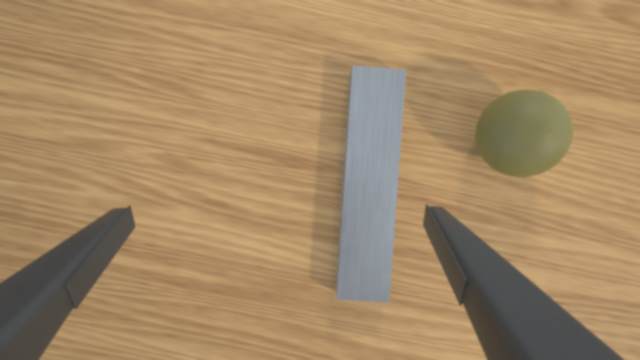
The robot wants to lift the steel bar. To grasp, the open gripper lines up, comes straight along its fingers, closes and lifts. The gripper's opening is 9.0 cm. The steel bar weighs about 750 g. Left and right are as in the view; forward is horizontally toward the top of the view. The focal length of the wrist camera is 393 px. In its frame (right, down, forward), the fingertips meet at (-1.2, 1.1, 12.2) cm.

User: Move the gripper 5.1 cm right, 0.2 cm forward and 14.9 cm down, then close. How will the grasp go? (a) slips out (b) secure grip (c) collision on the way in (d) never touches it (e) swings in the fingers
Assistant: b

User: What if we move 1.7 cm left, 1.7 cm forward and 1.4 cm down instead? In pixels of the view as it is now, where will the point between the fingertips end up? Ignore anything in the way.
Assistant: (232, 161)

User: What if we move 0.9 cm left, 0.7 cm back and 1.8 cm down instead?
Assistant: (257, 229)
